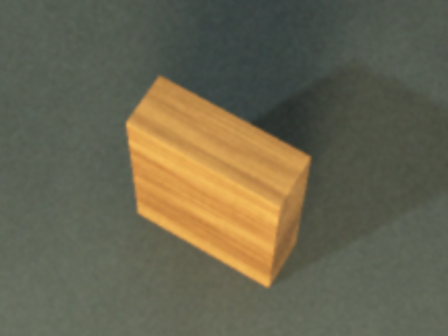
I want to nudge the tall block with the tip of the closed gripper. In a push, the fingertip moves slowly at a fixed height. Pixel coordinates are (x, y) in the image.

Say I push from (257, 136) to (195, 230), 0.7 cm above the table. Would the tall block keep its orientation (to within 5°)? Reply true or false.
false
